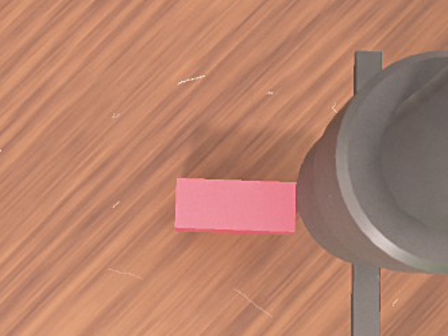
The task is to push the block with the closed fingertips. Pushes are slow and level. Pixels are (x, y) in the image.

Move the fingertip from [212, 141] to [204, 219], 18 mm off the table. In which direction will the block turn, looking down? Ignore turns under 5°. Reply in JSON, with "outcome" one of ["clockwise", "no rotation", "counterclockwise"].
{"outcome": "counterclockwise"}

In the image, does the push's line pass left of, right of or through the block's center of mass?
Left of it

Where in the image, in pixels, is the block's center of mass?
[233, 207]

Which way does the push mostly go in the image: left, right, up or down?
down
